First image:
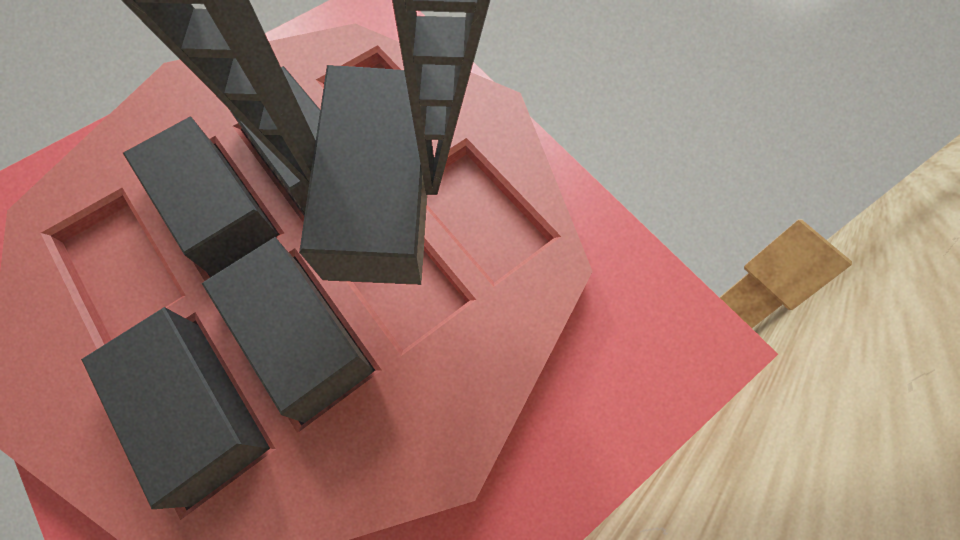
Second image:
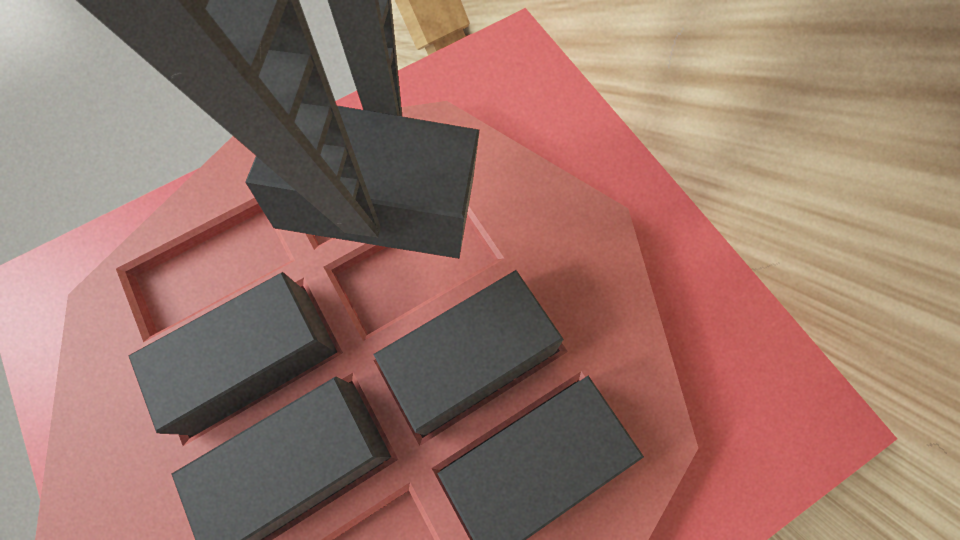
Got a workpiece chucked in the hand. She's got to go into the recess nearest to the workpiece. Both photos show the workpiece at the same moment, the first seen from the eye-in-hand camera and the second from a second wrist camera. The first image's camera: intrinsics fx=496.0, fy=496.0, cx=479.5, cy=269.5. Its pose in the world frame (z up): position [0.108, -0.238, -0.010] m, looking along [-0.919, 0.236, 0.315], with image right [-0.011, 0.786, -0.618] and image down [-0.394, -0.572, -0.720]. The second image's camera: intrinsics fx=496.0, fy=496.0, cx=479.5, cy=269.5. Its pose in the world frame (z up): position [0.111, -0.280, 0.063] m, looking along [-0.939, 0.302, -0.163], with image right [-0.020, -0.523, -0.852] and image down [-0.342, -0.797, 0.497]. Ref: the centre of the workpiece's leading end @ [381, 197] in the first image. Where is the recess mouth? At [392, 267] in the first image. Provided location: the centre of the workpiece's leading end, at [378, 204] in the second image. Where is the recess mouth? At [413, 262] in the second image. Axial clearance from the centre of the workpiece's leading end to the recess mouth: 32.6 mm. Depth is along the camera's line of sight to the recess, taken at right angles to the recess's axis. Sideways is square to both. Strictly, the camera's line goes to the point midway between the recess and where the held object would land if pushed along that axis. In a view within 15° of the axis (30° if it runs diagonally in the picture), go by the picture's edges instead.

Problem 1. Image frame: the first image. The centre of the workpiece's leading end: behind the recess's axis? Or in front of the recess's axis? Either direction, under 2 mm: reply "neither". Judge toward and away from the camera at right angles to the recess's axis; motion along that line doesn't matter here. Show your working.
The first image: leading end at [381, 197], recess at [392, 267]
The second image: leading end at [378, 204], recess at [413, 262]
Let g be the gap along the axis, d the offset away from the first image's camera, and s the offset to the right in the first image
s ≈ 4.1 mm
In the first image it looks 16.9 mm out along the axis: 0.43 g + 0.9 d - 0.03 s = 16.9
In the second image it looks -2.7 mm across the axis (right is positive): -0.99 d + 0.12 s = -2.7
Solving: g = 32.8 mm, d = 3.2 mm
Answer: Behind
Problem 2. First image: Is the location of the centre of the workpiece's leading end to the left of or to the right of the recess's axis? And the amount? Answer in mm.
4.1 mm right
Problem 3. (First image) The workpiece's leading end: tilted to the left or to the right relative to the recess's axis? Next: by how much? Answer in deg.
2 deg left
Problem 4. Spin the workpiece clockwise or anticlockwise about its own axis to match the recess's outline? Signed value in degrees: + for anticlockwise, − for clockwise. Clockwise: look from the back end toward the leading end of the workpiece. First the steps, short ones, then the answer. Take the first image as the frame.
Across its leading end, its midline runs from [336, 195] to [424, 200]
Matched to the recess, that would run from [343, 221] to [416, 174]
So it's rolled about 40° clockwise
Answer: 40
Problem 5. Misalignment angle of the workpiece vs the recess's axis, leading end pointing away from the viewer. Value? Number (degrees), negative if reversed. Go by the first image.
7
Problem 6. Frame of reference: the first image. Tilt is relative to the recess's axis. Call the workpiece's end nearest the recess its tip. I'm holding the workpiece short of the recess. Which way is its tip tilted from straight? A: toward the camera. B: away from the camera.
B
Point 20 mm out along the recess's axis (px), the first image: [379, 237]
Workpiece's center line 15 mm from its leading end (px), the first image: [372, 167]
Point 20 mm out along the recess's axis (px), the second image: [402, 236]
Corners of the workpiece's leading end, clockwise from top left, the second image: [303, 154], [470, 182], [457, 257], [277, 227]
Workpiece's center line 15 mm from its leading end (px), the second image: [370, 168]
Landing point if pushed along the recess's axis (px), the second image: [400, 253]
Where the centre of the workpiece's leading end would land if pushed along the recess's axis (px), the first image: [401, 253]
